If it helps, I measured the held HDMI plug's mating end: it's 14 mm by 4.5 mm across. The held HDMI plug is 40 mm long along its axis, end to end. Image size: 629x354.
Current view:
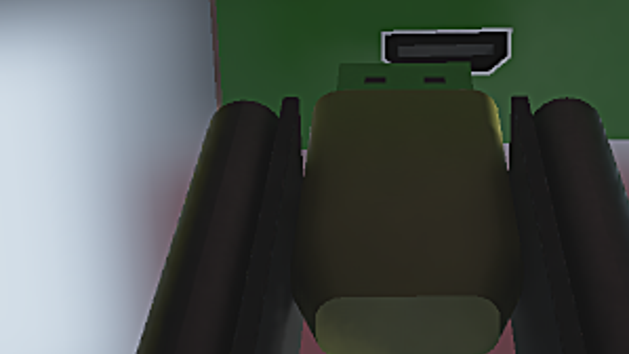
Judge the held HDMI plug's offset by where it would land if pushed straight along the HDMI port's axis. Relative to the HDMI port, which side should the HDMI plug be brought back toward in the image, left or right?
Right
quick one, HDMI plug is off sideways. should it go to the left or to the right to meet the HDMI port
to the right
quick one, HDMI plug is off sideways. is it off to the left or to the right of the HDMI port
to the left
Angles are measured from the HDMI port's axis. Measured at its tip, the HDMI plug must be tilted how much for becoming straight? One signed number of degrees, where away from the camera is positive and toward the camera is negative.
+6°
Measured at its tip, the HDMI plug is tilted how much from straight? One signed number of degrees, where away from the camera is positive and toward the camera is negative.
-6°
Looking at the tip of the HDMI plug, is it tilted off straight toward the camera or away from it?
Toward
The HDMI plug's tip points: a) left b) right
b
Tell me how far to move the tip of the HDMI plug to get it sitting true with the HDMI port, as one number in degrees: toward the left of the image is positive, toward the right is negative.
4°
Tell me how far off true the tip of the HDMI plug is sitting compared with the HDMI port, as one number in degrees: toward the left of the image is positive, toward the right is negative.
-4°
